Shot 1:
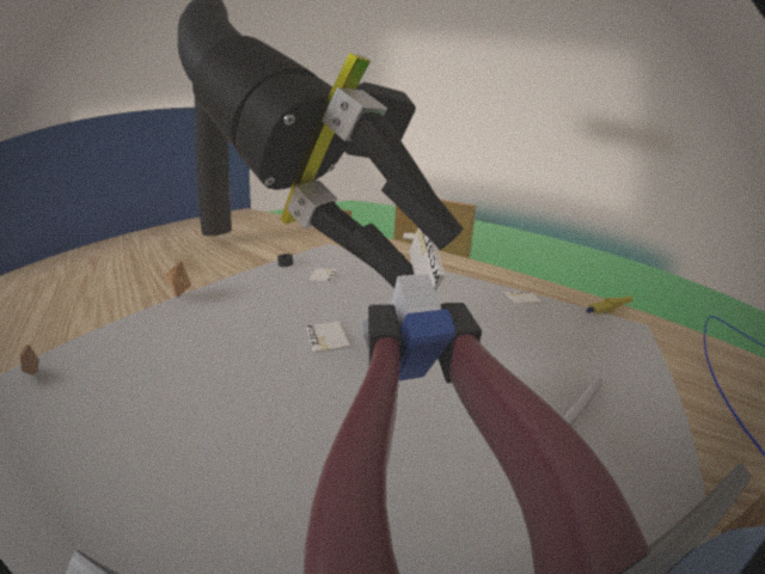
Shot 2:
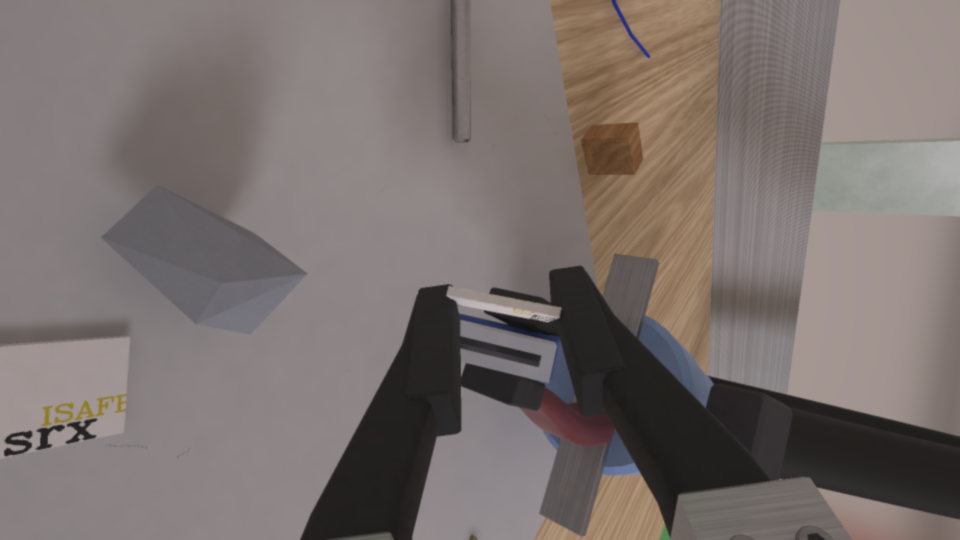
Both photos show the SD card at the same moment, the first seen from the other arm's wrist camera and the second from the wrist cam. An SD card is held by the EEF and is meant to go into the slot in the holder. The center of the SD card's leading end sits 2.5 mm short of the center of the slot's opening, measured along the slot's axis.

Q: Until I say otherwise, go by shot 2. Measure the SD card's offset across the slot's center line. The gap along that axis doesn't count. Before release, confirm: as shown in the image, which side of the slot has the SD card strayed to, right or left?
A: Right
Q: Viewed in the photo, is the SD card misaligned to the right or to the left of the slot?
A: Right
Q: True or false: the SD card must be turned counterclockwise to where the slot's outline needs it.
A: False
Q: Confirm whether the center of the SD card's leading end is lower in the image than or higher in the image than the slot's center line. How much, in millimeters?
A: Higher, 11.5 mm
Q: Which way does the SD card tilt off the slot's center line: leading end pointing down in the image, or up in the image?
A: Down
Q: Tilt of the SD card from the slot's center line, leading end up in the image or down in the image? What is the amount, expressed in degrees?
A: Down, 3.7 degrees
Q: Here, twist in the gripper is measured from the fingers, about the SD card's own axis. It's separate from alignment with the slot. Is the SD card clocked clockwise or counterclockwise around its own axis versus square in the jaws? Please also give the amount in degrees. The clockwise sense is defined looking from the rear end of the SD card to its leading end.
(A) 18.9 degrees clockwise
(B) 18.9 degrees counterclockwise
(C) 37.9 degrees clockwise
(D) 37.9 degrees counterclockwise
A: A
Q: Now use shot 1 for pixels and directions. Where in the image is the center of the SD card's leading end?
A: [432, 294]
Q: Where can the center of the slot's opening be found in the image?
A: [404, 302]
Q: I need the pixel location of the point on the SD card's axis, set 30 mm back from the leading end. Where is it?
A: [418, 237]
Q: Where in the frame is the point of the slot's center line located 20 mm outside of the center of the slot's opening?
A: [393, 261]
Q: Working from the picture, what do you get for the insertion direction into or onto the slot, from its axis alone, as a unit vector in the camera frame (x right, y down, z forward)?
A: [0.17, 0.78, -0.60]
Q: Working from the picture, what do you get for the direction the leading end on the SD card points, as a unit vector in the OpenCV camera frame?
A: [0.09, 0.81, -0.58]
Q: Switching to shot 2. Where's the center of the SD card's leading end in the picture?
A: [504, 310]
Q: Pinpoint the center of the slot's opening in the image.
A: [496, 350]
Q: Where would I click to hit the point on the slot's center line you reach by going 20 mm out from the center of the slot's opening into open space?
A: [489, 359]
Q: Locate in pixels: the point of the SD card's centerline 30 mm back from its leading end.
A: [503, 302]
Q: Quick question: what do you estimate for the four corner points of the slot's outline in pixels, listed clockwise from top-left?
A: [454, 334], [541, 355], [539, 367], [451, 346]
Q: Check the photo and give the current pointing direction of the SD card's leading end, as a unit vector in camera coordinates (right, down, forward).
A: [0.03, 0.13, 0.99]
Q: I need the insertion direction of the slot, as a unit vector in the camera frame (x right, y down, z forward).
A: [0.09, 0.06, 0.99]
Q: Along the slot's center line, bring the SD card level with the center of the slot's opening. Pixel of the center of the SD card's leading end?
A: [505, 310]
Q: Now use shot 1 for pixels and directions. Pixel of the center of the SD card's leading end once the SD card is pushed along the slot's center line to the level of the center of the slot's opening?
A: [434, 299]
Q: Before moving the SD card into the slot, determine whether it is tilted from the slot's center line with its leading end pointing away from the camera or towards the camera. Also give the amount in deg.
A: Away, 0.4 degrees
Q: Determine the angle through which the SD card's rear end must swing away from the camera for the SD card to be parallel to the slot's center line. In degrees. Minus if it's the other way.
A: 0.4
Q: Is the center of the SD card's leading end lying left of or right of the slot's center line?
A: Right
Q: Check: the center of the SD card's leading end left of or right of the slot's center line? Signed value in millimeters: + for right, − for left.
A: 10.9
